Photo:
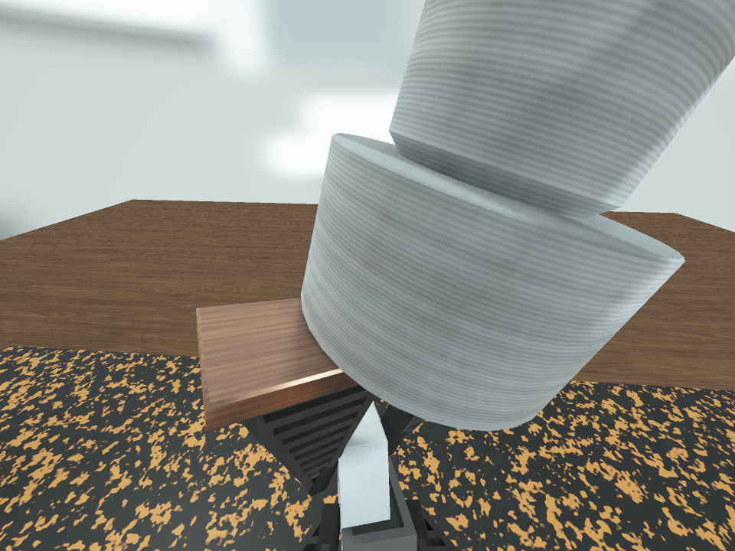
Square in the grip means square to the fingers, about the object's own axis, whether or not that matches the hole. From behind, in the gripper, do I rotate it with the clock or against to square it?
against
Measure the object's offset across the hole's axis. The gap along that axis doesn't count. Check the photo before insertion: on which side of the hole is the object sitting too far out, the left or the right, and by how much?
The left, 4 mm
